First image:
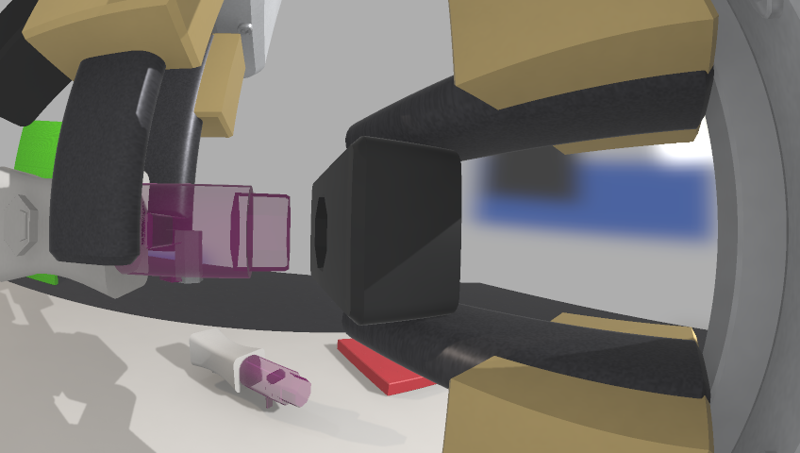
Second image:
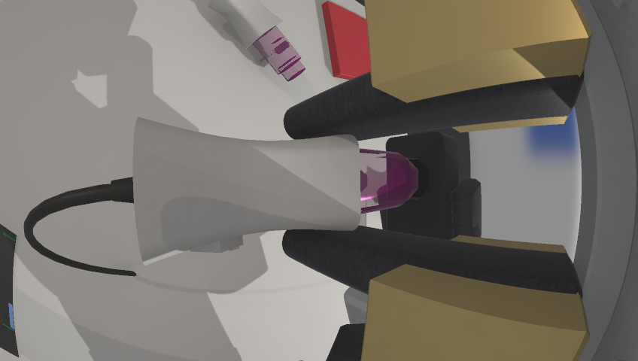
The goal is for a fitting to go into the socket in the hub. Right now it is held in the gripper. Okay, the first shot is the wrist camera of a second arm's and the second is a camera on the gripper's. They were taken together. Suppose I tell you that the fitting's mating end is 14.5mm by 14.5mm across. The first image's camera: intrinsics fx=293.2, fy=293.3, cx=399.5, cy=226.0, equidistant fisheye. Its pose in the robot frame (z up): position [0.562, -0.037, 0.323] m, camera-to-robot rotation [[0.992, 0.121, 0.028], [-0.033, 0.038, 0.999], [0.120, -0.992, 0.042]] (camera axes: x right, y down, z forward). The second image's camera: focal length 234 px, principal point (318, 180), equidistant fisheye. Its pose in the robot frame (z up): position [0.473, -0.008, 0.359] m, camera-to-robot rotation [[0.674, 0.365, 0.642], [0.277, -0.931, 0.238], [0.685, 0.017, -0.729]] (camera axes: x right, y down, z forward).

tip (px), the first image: (288, 232)
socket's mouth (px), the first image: (320, 232)
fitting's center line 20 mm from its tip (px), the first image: (191, 230)
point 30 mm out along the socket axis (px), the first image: (176, 229)
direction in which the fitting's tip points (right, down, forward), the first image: [0.91, 0.02, 0.42]
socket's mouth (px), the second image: (410, 178)
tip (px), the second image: (401, 179)
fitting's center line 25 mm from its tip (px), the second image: (350, 181)
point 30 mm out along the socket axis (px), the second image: (355, 181)
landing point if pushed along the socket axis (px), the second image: (410, 178)
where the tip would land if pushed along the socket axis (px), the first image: (320, 233)

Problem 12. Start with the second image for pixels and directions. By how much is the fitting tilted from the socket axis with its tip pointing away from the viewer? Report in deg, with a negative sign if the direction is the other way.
0
